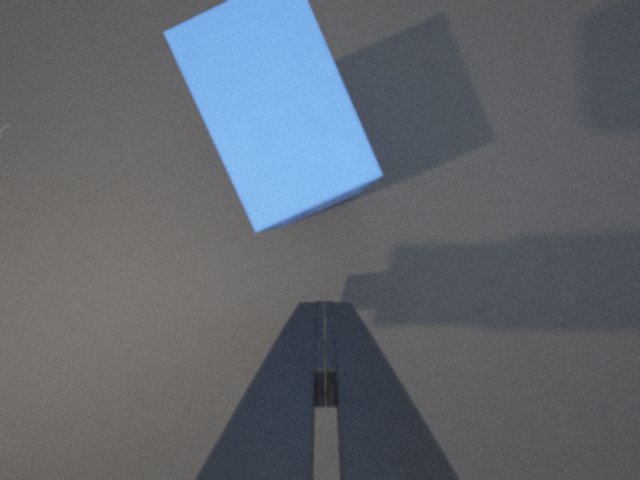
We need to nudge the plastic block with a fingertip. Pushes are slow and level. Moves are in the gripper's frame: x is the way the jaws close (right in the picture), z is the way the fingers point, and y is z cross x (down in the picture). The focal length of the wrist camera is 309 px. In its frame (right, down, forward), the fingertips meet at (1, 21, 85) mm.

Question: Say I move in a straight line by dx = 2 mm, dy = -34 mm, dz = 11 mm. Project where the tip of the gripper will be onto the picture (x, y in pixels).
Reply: (331, 186)

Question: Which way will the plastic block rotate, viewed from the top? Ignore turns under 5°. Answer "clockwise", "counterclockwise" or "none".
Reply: counterclockwise
